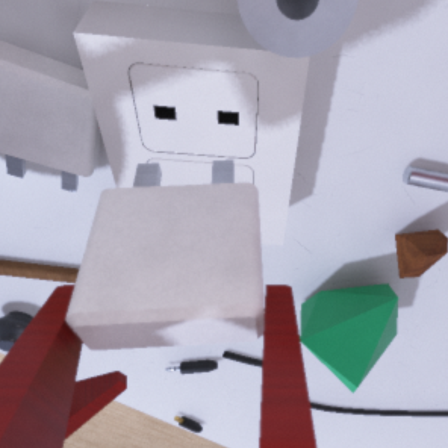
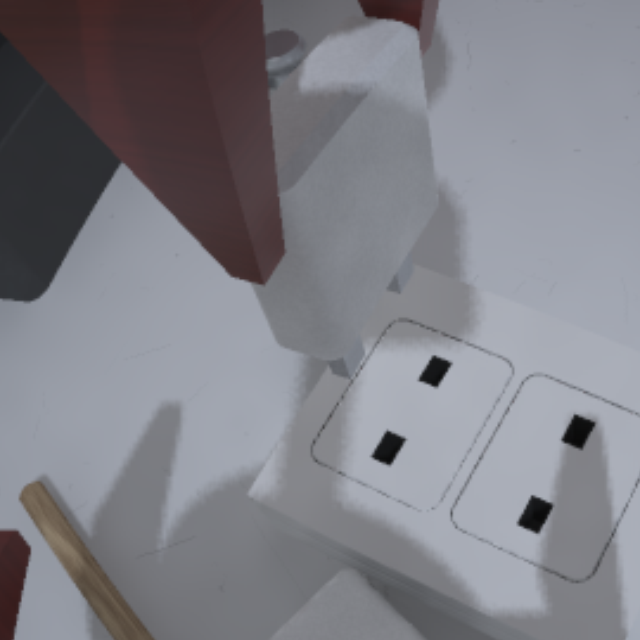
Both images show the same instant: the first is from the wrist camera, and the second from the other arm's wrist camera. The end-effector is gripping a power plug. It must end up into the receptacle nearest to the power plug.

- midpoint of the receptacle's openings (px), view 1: (196, 115)
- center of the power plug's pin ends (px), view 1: (187, 166)
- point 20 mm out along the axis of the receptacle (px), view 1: (189, 150)
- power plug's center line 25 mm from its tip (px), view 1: (180, 225)
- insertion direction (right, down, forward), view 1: [0.00, -0.80, 0.60]
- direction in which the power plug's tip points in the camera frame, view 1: [-0.07, -0.79, 0.61]
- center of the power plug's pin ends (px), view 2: (374, 322)
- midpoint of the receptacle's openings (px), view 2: (412, 408)
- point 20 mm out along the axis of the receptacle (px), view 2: (398, 364)
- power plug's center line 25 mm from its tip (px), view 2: (352, 236)
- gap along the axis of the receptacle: 32.3 mm
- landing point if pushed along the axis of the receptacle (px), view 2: (400, 398)
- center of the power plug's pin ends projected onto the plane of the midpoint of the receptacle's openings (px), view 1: (199, 105)
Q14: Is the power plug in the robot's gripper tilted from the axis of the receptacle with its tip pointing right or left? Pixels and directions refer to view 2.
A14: left
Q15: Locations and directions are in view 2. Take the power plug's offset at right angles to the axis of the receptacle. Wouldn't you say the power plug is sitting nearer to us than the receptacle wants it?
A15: No
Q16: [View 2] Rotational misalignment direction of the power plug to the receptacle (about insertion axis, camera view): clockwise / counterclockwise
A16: counterclockwise
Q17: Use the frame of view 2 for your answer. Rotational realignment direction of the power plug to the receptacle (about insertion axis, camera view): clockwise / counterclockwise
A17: clockwise
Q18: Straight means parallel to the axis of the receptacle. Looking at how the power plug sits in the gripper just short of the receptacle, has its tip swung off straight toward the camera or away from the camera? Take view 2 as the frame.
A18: Its tip has swung 3° toward the camera.
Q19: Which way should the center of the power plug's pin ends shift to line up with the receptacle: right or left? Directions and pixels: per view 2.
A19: right
